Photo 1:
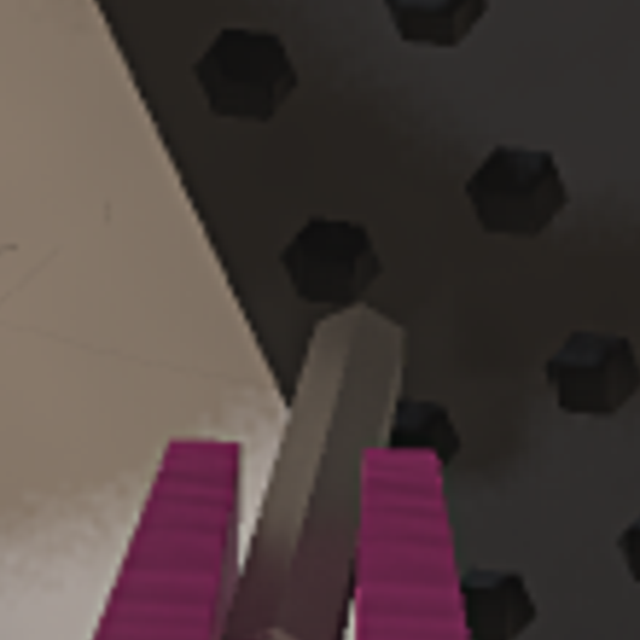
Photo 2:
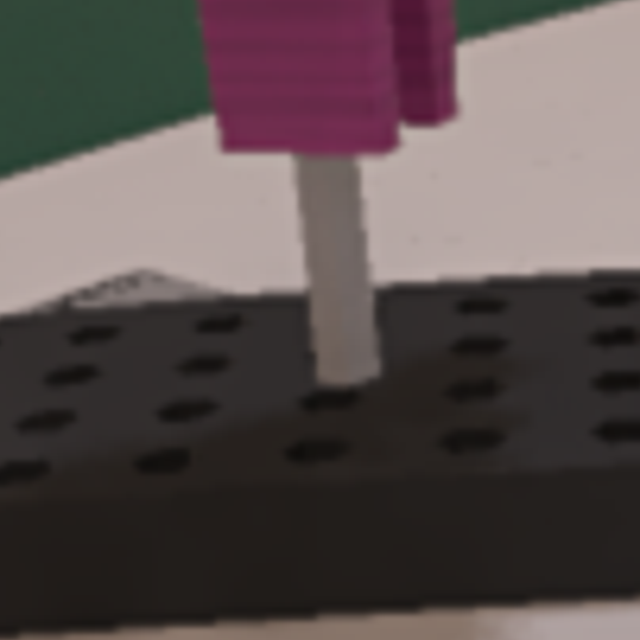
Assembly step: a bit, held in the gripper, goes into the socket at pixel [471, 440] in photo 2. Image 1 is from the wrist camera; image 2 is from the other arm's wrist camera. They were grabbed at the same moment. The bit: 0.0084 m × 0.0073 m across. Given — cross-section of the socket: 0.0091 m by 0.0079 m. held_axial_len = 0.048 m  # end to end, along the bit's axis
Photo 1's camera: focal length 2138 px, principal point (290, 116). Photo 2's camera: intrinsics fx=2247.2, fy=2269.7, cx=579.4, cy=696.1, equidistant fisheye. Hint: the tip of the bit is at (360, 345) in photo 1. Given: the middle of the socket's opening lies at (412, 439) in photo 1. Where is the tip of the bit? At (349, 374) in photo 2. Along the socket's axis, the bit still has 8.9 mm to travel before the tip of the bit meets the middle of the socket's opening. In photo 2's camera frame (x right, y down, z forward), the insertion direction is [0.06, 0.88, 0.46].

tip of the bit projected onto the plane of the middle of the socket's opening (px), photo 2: (356, 444)
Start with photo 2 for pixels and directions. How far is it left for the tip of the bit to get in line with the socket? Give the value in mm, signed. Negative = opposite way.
-13.8
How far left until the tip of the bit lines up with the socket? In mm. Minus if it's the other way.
-13.8
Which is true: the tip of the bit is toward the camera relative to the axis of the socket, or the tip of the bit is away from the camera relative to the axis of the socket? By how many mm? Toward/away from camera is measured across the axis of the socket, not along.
away, 2.2 mm
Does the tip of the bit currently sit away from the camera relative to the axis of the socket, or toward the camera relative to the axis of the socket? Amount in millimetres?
away, 2.2 mm
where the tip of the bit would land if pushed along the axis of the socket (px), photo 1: (363, 303)
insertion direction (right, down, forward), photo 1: [0.05, -0.32, 0.95]
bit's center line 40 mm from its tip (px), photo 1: (289, 618)
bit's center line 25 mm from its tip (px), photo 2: (328, 176)
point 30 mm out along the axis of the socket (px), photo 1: (412, 620)
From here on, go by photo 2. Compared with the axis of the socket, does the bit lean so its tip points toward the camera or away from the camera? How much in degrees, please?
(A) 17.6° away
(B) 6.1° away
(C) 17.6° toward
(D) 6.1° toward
B
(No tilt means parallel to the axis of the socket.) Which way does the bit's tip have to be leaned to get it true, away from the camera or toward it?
Toward
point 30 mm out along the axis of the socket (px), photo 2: (452, 195)
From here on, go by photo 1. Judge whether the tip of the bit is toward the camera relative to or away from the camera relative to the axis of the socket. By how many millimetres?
toward, 13.2 mm
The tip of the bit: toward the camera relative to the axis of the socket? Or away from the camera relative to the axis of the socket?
toward
